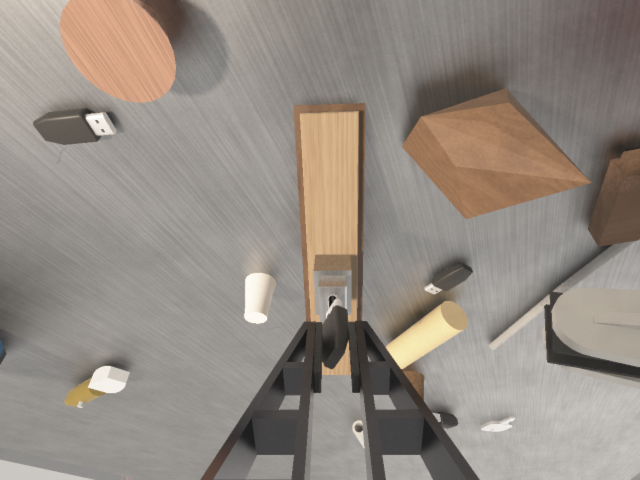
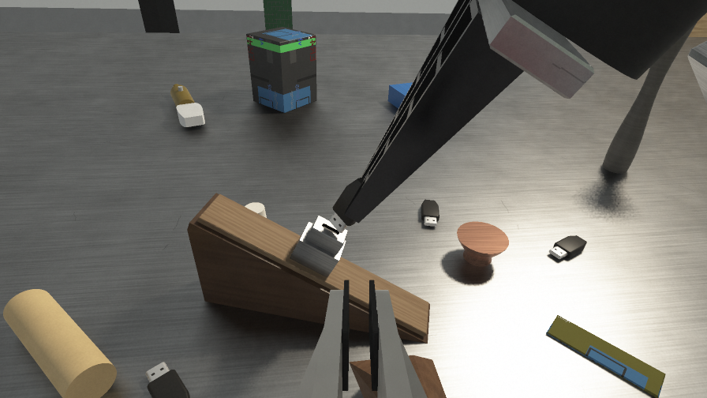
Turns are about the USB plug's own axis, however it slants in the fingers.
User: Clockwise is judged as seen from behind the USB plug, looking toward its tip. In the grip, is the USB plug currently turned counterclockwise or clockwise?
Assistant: clockwise

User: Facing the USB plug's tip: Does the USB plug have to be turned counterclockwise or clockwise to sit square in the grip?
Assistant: clockwise
